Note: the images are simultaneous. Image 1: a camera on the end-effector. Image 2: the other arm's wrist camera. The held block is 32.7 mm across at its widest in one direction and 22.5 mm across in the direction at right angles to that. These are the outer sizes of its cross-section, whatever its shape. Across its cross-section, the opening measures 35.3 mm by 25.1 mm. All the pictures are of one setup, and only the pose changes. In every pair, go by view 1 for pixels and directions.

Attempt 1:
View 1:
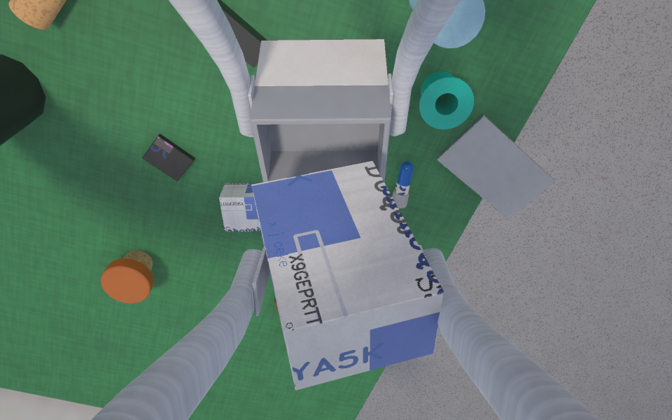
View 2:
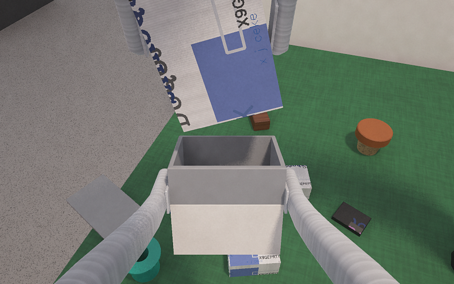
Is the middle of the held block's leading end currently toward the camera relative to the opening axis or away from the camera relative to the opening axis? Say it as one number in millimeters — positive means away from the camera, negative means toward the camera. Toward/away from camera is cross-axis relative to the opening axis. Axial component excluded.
1.9

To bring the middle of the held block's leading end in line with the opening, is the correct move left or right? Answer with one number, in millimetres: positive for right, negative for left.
1.4

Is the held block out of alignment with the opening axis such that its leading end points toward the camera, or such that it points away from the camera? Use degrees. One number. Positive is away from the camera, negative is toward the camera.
14

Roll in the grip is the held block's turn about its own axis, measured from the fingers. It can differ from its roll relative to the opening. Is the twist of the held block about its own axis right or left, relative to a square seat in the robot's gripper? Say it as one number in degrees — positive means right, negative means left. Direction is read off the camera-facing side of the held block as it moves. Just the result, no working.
-2
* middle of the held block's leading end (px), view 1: x=316, y=204
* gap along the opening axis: 16.8 mm

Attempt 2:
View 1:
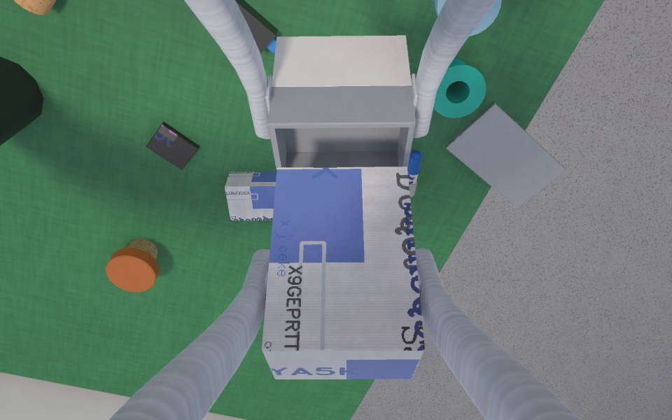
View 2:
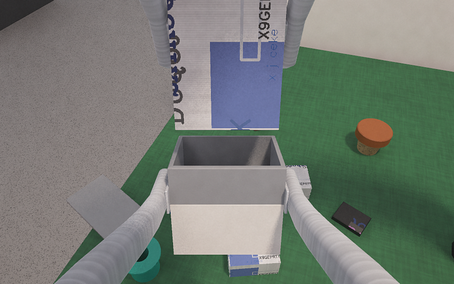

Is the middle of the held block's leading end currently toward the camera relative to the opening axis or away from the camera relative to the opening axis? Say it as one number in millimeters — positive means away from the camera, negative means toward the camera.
0.0

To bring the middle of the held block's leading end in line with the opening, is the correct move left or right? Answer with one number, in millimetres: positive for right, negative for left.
0.0

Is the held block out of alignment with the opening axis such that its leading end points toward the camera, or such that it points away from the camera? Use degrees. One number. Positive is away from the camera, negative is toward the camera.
0

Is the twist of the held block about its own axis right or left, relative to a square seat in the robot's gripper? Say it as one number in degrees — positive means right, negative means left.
0
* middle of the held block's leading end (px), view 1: x=342, y=192
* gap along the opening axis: 11.8 mm

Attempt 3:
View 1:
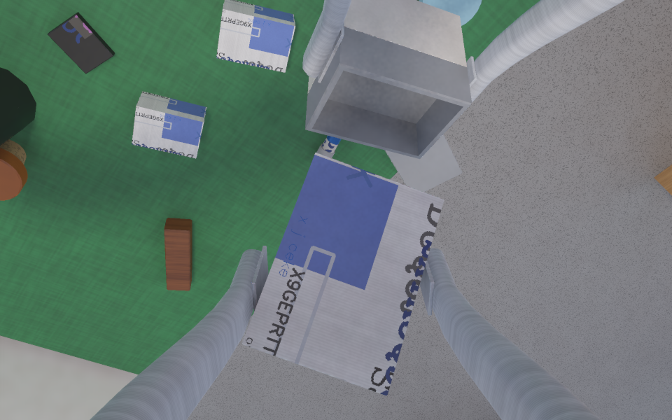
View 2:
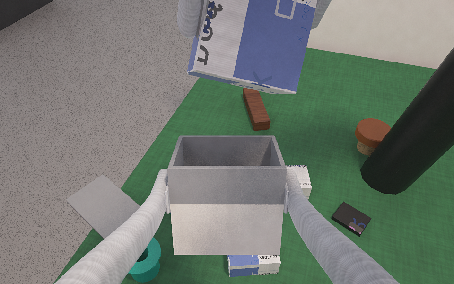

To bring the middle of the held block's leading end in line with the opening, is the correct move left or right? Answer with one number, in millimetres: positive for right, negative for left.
4.0

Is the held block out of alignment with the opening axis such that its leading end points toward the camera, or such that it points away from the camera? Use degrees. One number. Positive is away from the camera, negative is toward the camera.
-10

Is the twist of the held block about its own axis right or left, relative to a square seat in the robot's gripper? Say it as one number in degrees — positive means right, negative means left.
8
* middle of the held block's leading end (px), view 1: x=371, y=189
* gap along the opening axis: 23.9 mm

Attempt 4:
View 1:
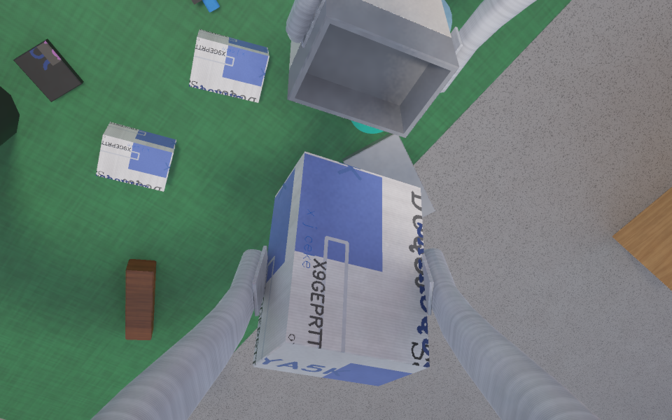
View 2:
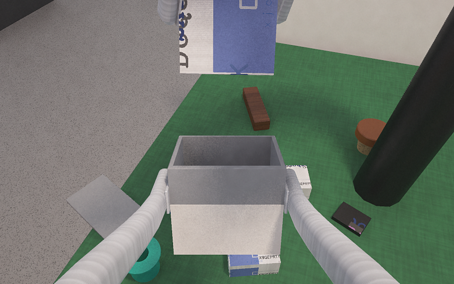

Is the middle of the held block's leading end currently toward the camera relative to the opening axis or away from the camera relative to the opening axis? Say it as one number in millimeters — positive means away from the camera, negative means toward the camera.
15.5

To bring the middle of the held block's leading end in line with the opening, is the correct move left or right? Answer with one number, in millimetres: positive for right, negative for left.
8.5

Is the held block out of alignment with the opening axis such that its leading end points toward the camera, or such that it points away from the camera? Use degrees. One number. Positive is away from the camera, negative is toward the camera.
-5

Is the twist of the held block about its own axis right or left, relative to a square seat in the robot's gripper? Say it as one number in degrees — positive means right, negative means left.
25
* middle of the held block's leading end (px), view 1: x=346, y=191
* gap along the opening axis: 24.5 mm

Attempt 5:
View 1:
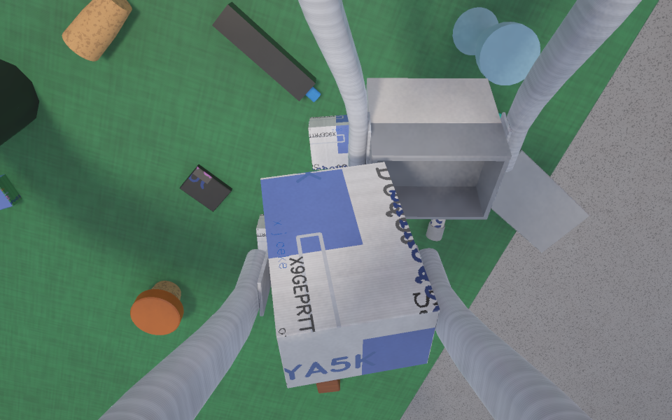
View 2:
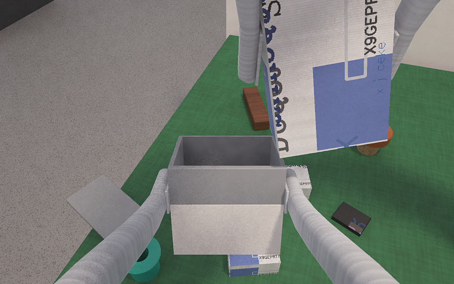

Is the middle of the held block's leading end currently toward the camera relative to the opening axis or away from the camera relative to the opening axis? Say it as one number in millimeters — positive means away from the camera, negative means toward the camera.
-9.5

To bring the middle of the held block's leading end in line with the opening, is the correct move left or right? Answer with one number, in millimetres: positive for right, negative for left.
31.3

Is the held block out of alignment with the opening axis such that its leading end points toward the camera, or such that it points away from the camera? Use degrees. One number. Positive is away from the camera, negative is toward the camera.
4

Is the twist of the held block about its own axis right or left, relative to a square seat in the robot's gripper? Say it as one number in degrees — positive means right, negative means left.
0
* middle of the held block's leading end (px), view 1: x=324, y=200
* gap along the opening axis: 8.5 mm
